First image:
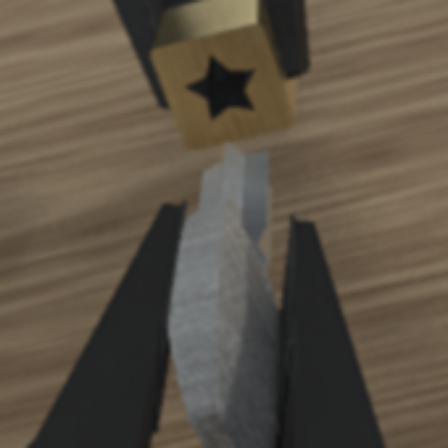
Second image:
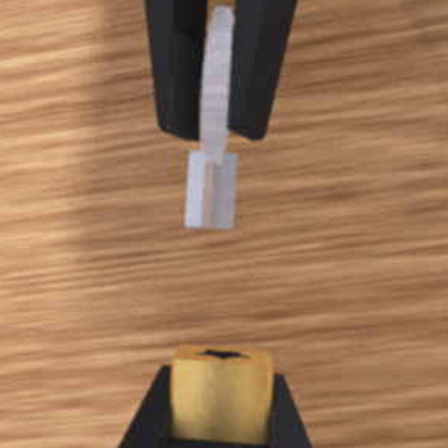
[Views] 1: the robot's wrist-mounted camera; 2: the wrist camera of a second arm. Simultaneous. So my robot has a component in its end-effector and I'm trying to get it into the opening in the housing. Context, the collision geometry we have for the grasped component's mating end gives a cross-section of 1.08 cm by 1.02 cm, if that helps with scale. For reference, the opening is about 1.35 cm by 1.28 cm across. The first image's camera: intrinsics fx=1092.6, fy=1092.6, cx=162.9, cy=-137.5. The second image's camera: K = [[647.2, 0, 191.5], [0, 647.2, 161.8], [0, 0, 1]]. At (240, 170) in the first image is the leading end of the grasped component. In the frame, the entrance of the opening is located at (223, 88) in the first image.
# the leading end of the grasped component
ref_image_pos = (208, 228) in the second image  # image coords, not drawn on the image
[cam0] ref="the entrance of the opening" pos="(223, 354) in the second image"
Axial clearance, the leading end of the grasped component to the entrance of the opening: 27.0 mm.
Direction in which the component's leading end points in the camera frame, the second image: [-0.06, 0.98, -0.16]
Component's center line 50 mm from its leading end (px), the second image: (220, 16)
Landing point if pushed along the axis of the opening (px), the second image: (201, 352)
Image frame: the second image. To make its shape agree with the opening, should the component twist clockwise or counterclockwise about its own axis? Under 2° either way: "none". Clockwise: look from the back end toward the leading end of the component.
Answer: Clockwise
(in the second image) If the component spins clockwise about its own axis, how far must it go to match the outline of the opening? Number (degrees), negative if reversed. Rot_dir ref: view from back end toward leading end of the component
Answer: 5
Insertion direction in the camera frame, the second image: [-0.06, 0.99, -0.13]
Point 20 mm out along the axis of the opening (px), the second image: (228, 261)
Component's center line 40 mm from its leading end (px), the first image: (226, 375)
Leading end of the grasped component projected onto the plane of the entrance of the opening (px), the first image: (248, 80)
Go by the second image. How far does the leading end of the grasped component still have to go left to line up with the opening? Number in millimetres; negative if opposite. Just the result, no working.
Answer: -4.8
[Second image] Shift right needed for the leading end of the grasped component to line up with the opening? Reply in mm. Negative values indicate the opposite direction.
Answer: 4.8
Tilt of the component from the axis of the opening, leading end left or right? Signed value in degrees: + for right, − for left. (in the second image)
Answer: 0
